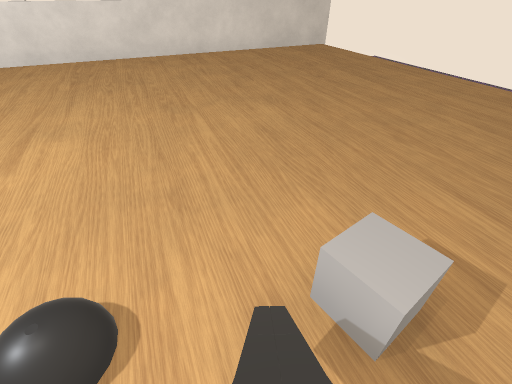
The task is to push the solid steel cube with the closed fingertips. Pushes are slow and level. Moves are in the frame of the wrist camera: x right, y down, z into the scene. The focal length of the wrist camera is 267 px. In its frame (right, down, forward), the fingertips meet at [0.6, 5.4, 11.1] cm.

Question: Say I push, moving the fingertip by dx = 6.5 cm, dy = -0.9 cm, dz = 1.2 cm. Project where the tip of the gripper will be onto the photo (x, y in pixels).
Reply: [407, 289]

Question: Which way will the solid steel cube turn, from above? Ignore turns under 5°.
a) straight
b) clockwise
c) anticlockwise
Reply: c

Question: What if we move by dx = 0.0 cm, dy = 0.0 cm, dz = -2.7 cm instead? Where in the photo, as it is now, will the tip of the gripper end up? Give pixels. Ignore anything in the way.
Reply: [274, 364]

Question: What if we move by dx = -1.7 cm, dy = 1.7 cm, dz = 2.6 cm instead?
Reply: [233, 330]
